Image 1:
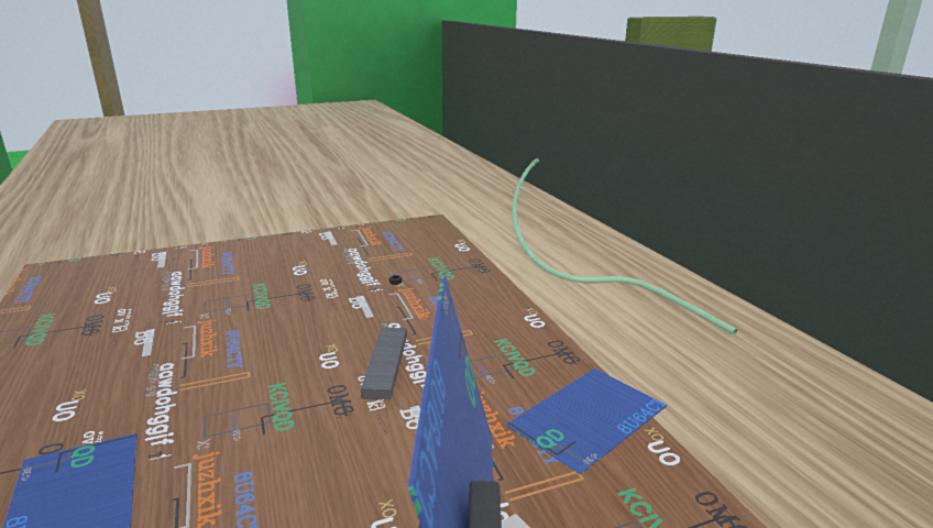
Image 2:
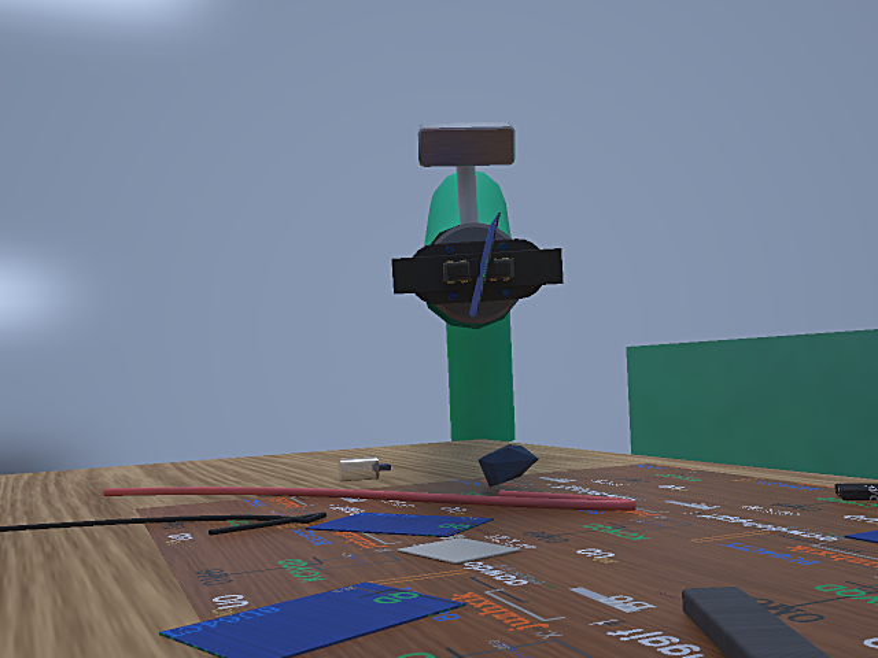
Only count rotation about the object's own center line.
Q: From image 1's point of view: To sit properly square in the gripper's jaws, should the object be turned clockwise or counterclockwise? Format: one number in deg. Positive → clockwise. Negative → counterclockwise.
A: 16

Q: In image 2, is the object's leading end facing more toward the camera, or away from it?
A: Toward
